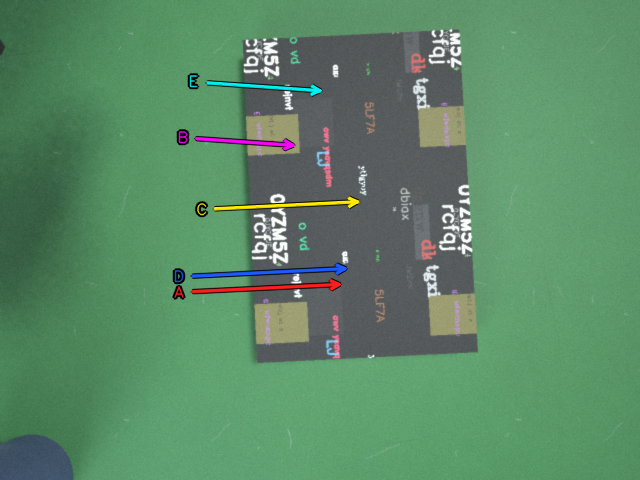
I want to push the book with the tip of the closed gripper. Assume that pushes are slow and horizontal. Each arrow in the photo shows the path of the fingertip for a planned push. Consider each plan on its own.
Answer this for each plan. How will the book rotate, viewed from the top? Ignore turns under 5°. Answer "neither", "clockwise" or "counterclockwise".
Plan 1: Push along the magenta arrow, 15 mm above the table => clockwise
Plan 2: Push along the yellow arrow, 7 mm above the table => neither
